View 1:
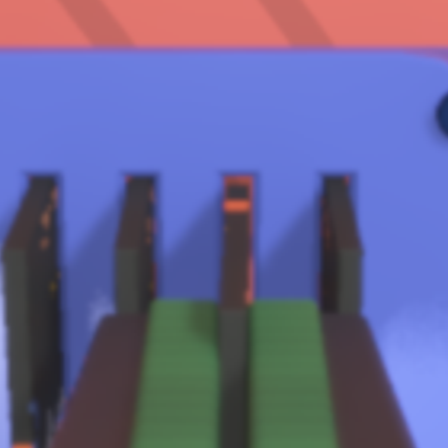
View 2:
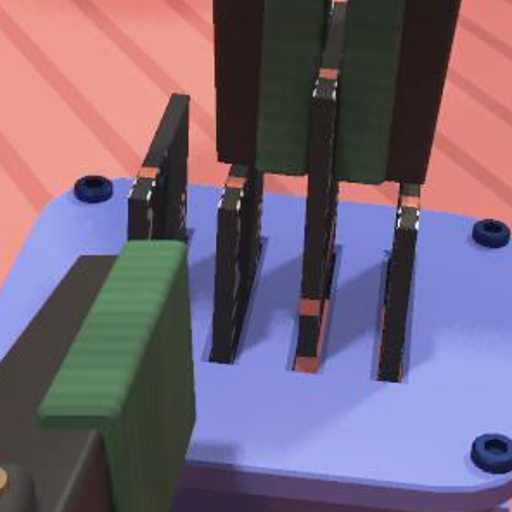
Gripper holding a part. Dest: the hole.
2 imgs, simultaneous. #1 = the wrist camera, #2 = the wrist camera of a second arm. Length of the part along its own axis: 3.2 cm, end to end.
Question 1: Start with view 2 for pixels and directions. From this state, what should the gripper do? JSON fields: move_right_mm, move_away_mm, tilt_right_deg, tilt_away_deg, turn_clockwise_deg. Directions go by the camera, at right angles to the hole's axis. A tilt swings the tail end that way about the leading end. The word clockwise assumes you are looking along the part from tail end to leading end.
{"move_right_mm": 0.0, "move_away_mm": -0.2, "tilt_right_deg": 1, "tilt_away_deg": 0, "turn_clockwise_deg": 0}
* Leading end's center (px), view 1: (237, 303)
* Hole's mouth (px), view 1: (237, 301)
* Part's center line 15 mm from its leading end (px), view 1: (235, 367)
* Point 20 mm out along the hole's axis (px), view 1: (238, 388)
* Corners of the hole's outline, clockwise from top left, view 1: (223, 178), (252, 178), (251, 418), (223, 418)
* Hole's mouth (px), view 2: (316, 303)
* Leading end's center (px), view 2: (317, 295)
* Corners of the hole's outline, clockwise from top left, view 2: (314, 245), (337, 247), (317, 370), (292, 367)
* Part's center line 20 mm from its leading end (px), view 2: (327, 145)
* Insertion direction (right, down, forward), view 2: [-0.10, 0.86, 0.50]
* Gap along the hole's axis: 1 mm
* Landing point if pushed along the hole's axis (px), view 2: (316, 302)
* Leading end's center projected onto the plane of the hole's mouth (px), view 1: (237, 299)
